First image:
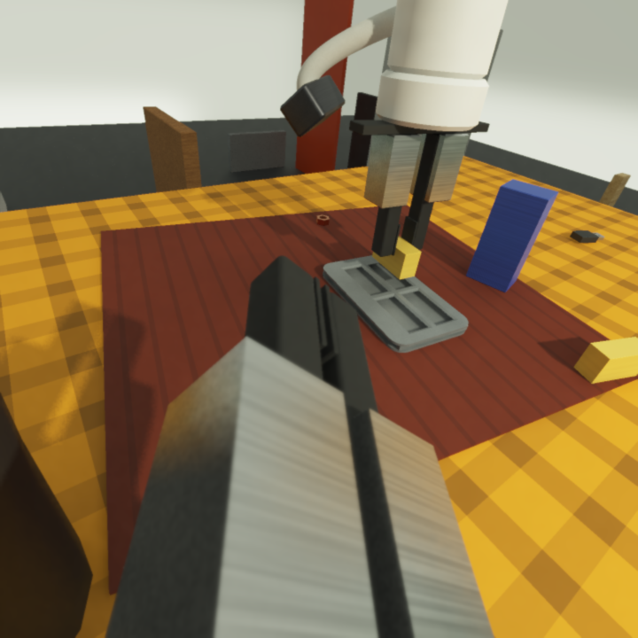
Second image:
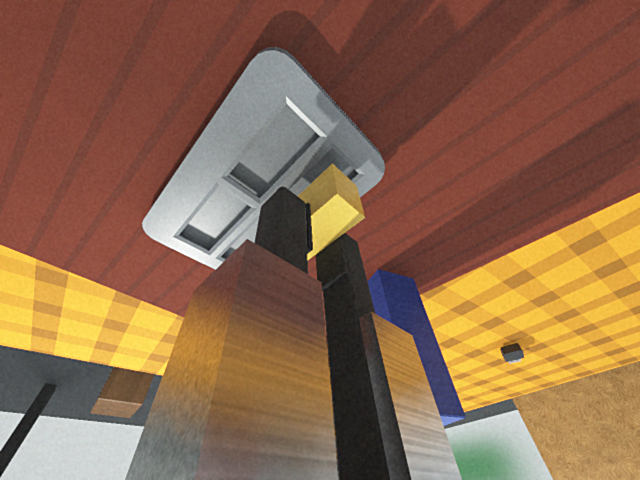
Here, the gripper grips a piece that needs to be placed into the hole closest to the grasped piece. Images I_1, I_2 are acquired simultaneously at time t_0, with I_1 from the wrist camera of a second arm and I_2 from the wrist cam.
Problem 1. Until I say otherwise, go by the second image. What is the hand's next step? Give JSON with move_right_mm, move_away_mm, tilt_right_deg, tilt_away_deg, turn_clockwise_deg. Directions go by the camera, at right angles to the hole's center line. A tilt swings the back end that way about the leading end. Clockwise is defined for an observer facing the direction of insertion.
{"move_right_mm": 0.5, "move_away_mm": -0.8, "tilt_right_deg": 0, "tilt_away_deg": 0, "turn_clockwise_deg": 0}
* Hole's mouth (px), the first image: [389, 273]
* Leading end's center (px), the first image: [392, 266]
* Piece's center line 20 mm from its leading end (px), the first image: [397, 245]
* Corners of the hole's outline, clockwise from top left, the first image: [367, 263], [384, 260], [413, 284], [395, 288]
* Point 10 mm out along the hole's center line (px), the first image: [392, 263]
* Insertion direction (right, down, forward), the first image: [-0.09, 0.79, 0.61]
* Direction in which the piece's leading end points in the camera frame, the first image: [-0.09, 0.79, 0.61]
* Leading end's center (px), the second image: [312, 203]
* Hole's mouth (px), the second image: [313, 191]
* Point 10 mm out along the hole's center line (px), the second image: [313, 203]
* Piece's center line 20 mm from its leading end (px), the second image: [313, 231]
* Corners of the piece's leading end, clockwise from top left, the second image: [272, 219], [332, 163], [356, 185], [297, 235]
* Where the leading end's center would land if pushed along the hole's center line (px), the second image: [312, 193]
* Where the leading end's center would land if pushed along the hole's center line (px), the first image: [390, 274]
